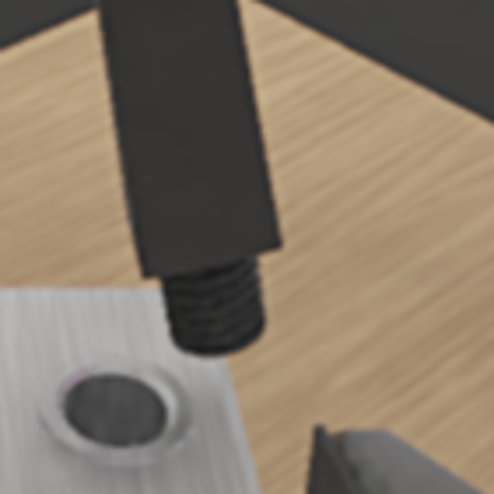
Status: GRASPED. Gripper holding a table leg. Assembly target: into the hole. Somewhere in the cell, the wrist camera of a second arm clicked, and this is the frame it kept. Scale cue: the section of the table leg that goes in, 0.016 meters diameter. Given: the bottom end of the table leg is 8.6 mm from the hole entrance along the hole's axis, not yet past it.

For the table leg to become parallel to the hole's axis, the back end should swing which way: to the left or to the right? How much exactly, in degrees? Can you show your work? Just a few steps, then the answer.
Tip at x=218, y=331
50 mm back along its center line: x=170, y=36
If it were straight, that would be at x=282, y=48
The difference has a component of 112.8 px to the left
At about 7.46 px/mm, that's 112.8 / 7.46 = 15.1 mm
Its back end leans asin(15.1 / 50) = 18° that way, so its tip points to the right
Answer: 18 degrees right

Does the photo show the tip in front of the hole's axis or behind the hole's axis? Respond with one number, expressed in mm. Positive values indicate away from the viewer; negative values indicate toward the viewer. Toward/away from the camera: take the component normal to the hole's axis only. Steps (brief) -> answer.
Tip at x=218, y=331, hole at x=116, y=404
Gap along the axis ≈ 8.6 mm
Pushed straight in, it lands at x=209, y=371
Its miss has a component of 49.8 px away from the viewer
Scale that way ≈ 4.2 px/mm
Offset = 49.8 / 4.2 = 11.9 mm
Answer: 11.9

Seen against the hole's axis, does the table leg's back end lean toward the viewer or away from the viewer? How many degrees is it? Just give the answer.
4 degrees away

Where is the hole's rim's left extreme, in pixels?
x=63, y=394

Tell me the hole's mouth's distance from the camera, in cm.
22.4 cm

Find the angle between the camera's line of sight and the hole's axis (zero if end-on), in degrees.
46

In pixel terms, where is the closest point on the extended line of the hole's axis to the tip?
x=122, y=364
